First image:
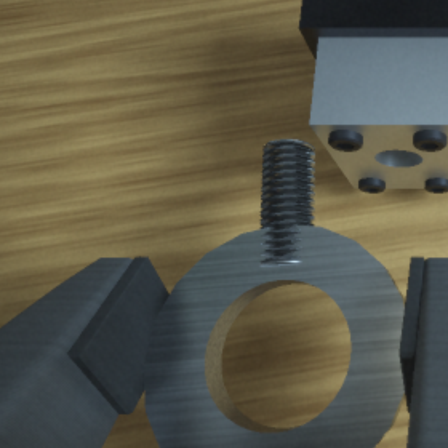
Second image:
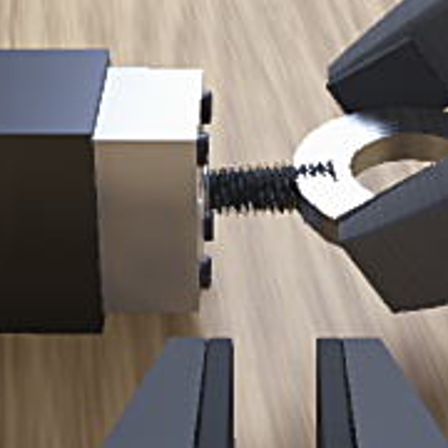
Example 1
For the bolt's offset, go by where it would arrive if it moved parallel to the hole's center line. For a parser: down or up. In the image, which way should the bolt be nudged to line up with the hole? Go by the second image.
up
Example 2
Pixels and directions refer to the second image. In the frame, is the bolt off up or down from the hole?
down
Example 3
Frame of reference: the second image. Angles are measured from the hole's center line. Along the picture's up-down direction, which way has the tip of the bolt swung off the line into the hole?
Downward
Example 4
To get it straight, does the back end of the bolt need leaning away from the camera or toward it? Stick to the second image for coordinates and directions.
Toward the camera
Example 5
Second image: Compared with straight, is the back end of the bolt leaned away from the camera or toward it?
Away from the camera
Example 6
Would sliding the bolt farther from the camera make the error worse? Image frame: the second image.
No
